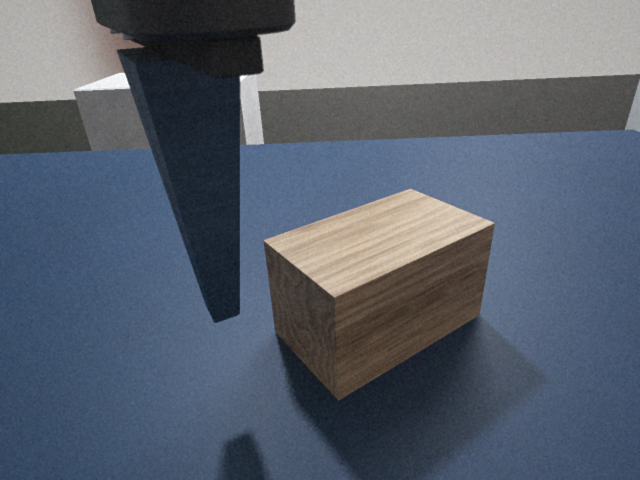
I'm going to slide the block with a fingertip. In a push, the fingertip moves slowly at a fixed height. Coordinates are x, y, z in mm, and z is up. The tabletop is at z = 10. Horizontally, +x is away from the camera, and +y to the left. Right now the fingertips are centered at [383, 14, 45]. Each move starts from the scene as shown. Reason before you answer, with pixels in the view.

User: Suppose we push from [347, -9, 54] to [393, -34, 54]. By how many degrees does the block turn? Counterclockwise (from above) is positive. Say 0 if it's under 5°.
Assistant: Center of mass: [379, 280]
Path: [276, 361] to [352, 270]
Looking along the push, its line passes 1 mm left of the center of mass.
That leaves almost no lever to turn it.
Answer: 0

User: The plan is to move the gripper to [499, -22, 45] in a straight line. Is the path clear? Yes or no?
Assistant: Path of the gripper's tip: [222, 312] to [321, 186]
Height above the table: 35 mm to 35 mm
After 28 mm, a finger hits the block at [264, 240].
Answer: No
